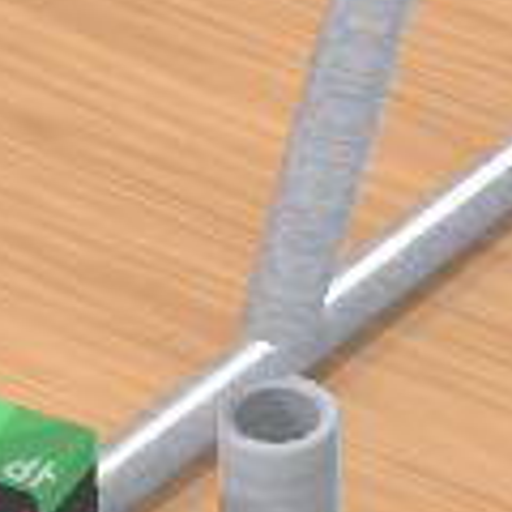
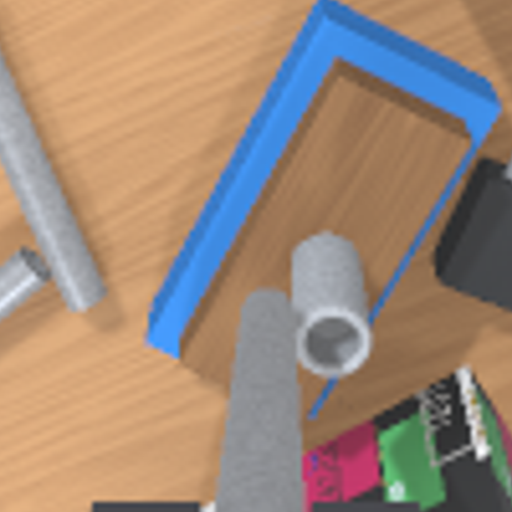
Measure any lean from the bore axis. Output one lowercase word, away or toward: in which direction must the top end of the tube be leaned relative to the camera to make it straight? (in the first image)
toward
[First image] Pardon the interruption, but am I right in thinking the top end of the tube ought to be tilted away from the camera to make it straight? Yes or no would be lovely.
No
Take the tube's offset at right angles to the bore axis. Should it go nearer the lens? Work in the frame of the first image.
Yes
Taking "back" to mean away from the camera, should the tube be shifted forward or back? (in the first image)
forward
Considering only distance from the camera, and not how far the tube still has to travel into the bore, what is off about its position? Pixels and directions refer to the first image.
It is too far from the camera
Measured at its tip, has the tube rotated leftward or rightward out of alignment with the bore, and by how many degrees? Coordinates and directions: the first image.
Leftward, 14°
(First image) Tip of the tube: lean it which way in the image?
Right
